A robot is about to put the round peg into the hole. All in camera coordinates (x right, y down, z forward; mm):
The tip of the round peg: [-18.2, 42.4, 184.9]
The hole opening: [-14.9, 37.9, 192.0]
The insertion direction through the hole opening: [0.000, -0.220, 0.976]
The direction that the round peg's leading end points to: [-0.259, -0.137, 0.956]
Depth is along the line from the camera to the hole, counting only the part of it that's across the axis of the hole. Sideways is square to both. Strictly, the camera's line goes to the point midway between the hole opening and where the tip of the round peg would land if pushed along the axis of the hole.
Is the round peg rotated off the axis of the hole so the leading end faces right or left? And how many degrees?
left, 13.8°

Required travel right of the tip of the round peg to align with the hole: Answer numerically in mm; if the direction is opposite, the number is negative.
+2.6

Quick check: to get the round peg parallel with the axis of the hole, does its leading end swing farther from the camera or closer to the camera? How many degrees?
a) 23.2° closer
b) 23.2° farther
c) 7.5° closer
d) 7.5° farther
c

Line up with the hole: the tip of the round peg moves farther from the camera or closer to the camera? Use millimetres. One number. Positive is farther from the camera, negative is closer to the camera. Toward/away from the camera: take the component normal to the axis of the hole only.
-3.5
